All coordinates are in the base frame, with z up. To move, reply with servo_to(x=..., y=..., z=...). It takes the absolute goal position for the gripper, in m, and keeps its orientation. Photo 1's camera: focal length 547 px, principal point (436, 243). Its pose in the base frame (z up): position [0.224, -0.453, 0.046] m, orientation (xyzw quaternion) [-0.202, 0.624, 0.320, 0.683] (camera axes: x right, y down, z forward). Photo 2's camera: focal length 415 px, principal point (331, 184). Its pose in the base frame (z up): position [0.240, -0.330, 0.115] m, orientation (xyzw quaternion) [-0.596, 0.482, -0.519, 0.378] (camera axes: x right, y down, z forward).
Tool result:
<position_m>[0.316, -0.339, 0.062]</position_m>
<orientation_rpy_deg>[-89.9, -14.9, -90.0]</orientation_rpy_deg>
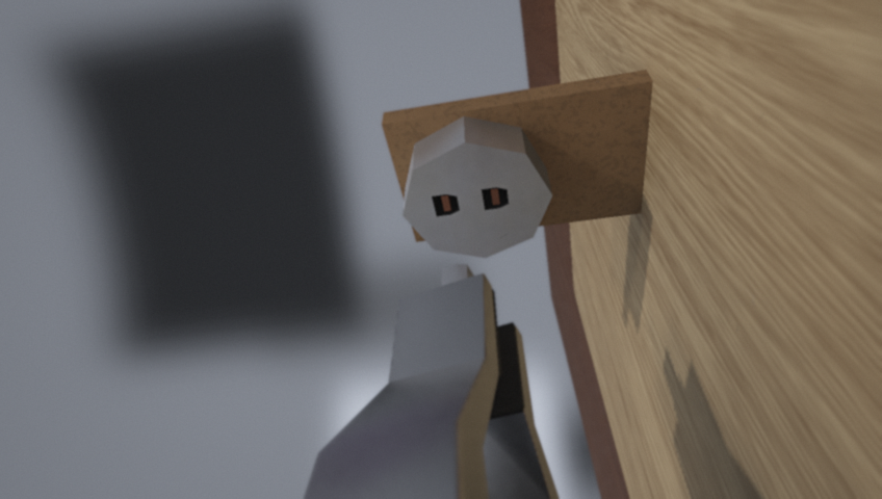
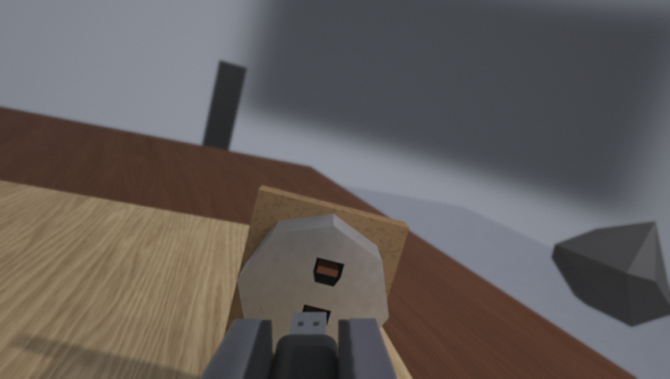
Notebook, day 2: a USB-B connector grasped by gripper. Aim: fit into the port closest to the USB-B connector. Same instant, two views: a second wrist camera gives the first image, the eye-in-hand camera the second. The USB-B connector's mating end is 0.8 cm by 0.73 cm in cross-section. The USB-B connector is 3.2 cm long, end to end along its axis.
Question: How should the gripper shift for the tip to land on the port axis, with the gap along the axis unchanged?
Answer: servo_to(x=0.316, y=-0.342, z=0.065)
